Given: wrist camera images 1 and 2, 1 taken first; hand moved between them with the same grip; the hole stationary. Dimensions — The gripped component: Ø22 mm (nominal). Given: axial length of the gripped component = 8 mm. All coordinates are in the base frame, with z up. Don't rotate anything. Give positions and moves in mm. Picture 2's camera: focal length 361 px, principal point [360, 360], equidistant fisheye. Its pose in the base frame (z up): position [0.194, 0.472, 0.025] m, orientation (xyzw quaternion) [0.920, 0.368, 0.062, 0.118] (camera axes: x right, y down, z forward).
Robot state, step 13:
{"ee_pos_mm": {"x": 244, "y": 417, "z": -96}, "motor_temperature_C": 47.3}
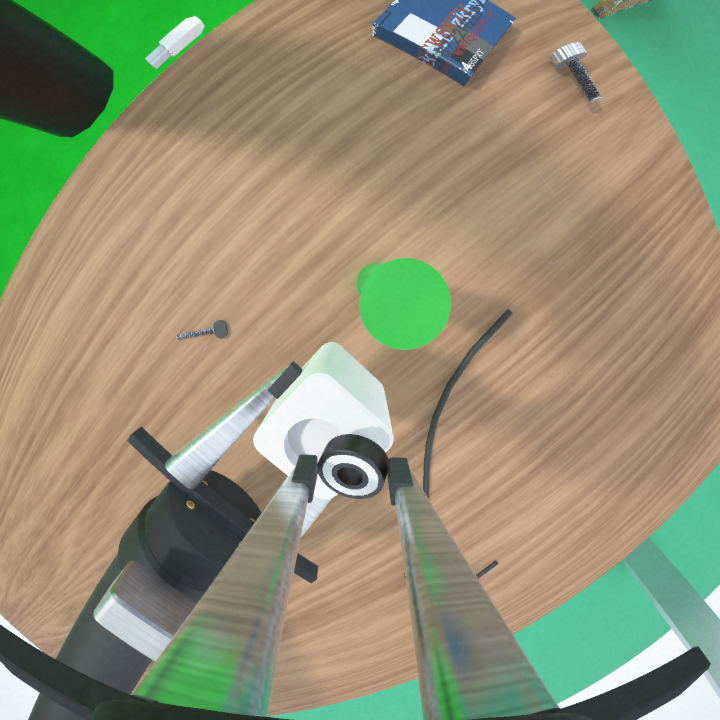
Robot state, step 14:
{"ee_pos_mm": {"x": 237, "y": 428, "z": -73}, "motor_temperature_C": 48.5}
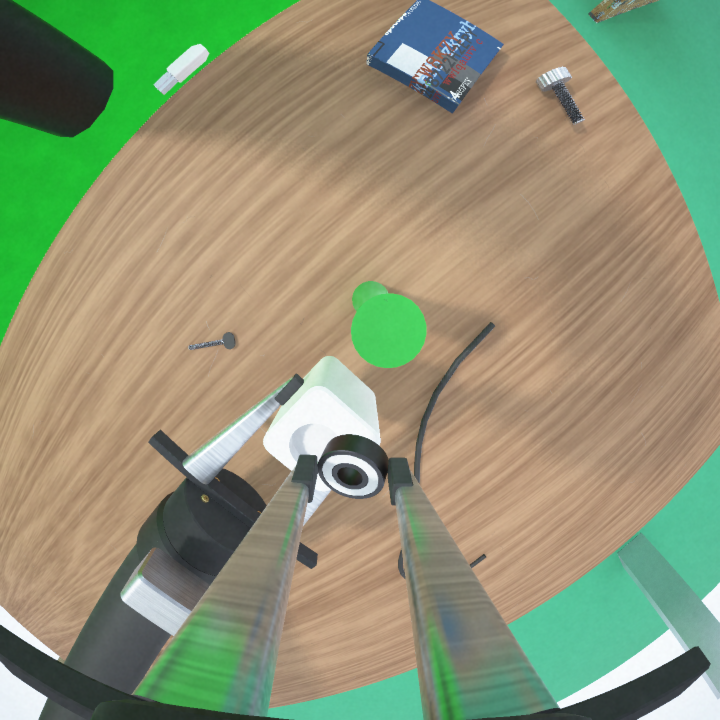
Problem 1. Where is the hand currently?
{"x": 237, "y": 428, "z": -73}

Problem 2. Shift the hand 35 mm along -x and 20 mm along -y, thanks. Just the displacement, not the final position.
{"x": -35, "y": -20, "z": 0}

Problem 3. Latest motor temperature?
48.5 C
